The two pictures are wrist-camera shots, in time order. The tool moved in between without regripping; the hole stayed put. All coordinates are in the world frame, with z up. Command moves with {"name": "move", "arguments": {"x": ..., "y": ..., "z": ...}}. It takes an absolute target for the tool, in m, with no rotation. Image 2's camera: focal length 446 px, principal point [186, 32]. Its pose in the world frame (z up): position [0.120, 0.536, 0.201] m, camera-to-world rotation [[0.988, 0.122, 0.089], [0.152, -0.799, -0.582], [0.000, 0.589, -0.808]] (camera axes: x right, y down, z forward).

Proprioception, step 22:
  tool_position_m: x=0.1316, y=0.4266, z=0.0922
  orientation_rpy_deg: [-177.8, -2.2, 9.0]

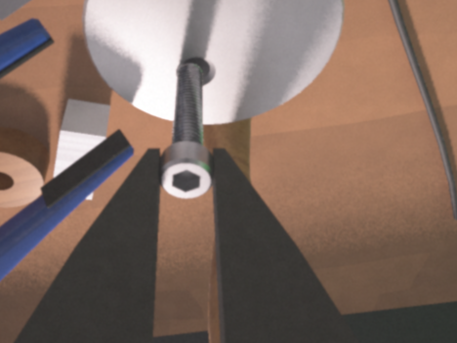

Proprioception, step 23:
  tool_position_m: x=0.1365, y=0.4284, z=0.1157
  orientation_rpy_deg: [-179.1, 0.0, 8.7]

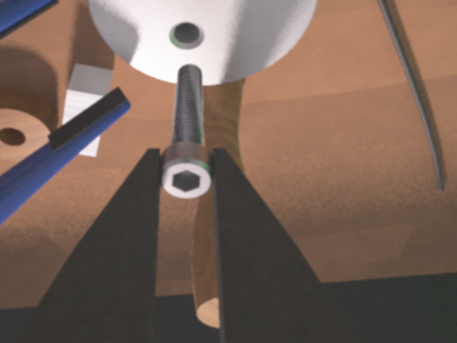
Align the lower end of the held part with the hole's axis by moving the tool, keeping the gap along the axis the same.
{"name": "move", "arguments": {"x": 0.1354, "y": 0.4282, "z": 0.1157}}
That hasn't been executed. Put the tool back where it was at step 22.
{"name": "move", "arguments": {"x": 0.1316, "y": 0.4266, "z": 0.0922}}
